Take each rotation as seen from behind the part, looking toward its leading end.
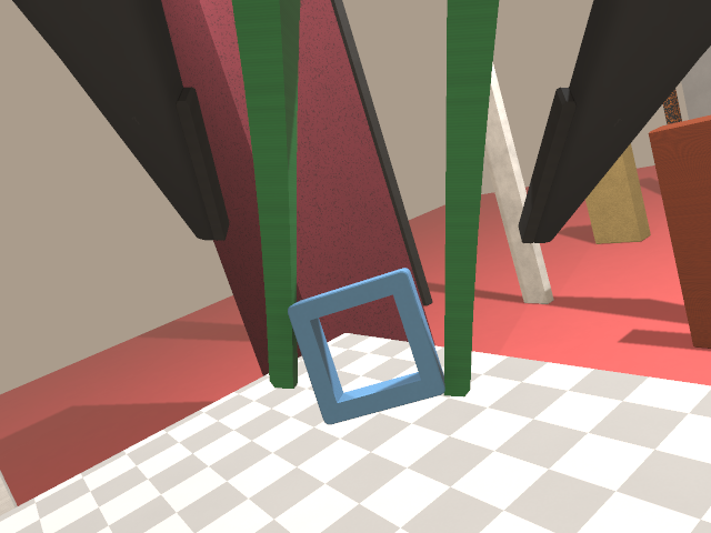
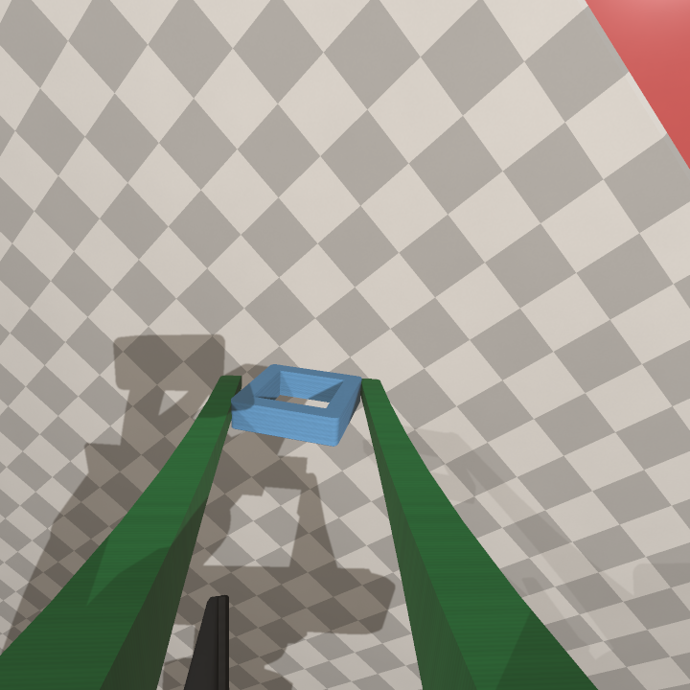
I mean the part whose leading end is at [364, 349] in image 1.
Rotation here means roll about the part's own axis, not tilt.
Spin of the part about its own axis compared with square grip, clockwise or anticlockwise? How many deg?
Clockwise, 18°
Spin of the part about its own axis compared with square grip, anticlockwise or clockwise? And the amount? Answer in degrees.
Clockwise, 18°
